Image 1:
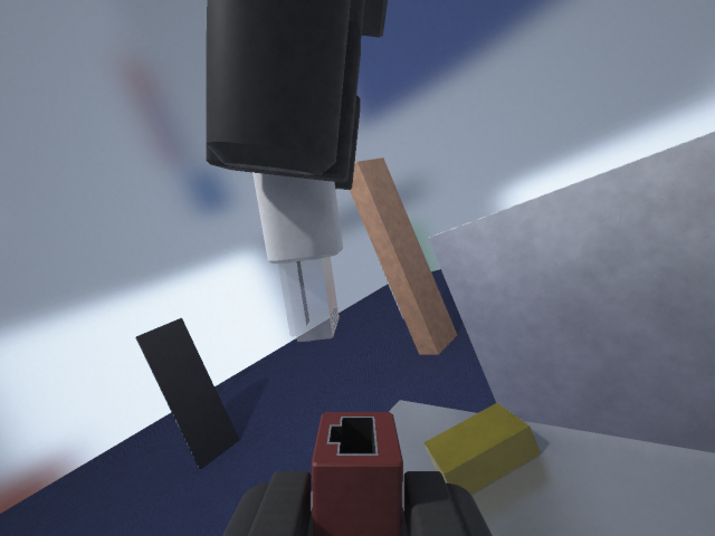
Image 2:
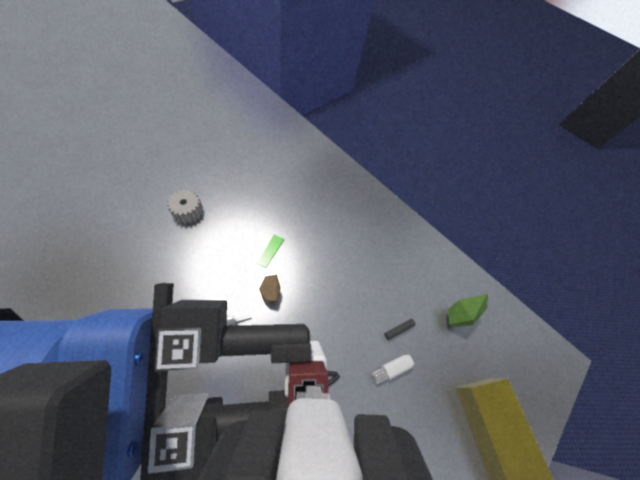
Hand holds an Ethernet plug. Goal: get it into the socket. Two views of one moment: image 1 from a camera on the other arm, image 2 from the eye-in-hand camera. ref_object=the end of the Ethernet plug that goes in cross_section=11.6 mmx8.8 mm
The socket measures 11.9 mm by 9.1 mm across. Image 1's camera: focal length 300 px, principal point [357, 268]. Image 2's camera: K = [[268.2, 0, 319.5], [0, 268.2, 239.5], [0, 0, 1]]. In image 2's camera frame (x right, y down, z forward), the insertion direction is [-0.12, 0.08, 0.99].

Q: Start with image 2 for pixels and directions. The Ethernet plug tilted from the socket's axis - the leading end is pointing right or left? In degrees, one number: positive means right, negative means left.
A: 2
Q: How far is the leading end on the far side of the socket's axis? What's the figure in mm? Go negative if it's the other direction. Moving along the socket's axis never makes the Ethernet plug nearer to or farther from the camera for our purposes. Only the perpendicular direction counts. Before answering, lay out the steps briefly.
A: Image 2: leading end at [312, 402], socket at [308, 394]
Image 1: leading end at [320, 329], socket at [357, 434]
Let g be the gap along the axis, d the offset away from image 2's camera, and s the offset to the right in image 2
s ≈ 1.1 mm
In image 2 it looks 2.9 mm out along the axis: 0.43 g + 0.9 d - 0.01 s = 2.9
In image 1 it looks 18.4 mm out along the axis: 0.83 g + 0.11 d + 0.54 s = 18.4
Solving: g = 22.4 mm, d = -7.5 mm
So: -7.5
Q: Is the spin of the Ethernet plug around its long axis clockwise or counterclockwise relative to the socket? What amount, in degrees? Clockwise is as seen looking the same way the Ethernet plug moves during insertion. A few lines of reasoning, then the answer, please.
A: Across its leading end, its midline runs from [296, 402] to [329, 403]
Matched to the socket, that would run from [296, 402] to [329, 402]
So it's rolled about 2° clockwise
So: Clockwise, 2 degrees
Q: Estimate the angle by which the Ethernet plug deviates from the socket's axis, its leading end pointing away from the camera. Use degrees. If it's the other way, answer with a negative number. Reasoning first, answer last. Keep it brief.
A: Leading end at [312, 402]
30 mm back along its center line: [316, 449]
If it were straight, that would be at [323, 466]
The difference has a component of 17.8 px toward the camera
At about 4.3 px/mm, that's 17.8 / 4.3 = 4.1 mm
Its rear end leans asin(4.1 / 30) = 8° that way, so its leading end points away from the camera
So: 8
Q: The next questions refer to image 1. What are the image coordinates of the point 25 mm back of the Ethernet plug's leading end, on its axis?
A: [301, 203]
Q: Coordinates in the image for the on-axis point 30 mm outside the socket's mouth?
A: [357, 291]
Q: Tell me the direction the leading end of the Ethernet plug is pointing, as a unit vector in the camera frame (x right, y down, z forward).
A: [0.13, 0.98, 0.14]
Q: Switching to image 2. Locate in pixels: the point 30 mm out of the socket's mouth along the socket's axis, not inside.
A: [315, 439]
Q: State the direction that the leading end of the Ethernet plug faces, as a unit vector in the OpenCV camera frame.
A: [-0.05, 0.21, 0.98]
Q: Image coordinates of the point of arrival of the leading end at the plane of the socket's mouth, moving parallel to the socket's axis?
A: [308, 376]
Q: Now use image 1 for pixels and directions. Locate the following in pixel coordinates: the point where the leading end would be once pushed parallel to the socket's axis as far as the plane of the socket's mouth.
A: [321, 435]
